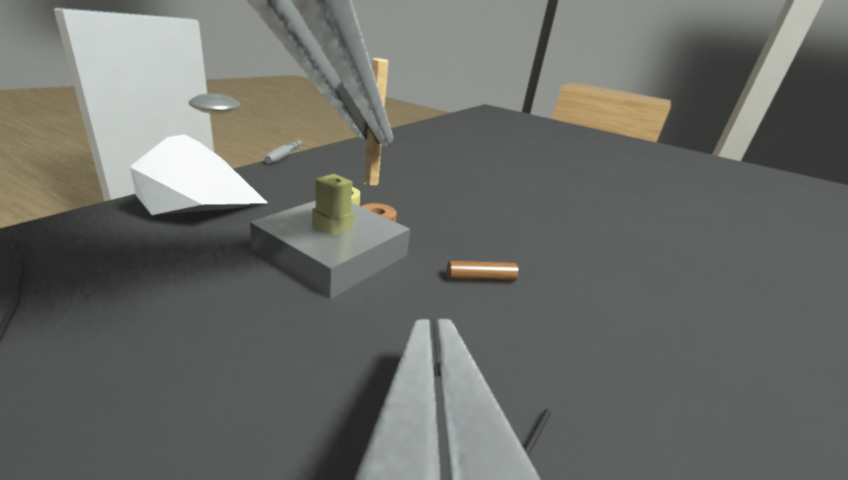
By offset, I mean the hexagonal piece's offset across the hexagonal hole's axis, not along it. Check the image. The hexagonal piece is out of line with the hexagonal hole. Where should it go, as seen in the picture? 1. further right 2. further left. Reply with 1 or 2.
2

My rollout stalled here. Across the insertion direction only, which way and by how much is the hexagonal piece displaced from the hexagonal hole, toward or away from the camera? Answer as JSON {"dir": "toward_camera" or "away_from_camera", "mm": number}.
{"dir": "toward_camera", "mm": 21.0}
